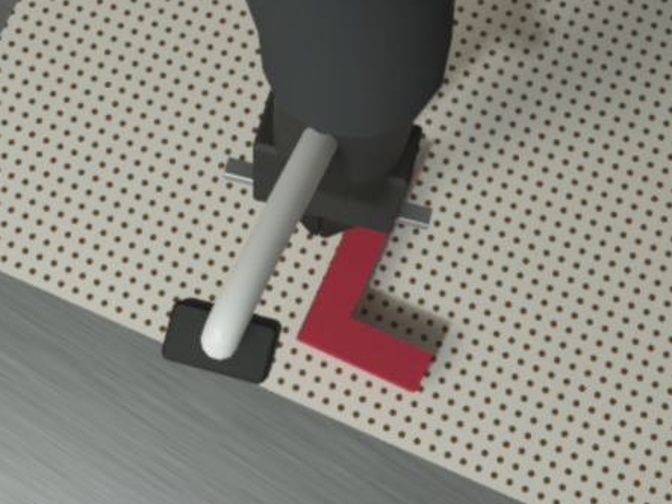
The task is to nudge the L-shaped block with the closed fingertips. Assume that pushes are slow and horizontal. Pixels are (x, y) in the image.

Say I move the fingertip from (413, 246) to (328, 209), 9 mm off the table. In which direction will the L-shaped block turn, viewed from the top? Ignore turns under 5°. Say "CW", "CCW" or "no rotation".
CCW
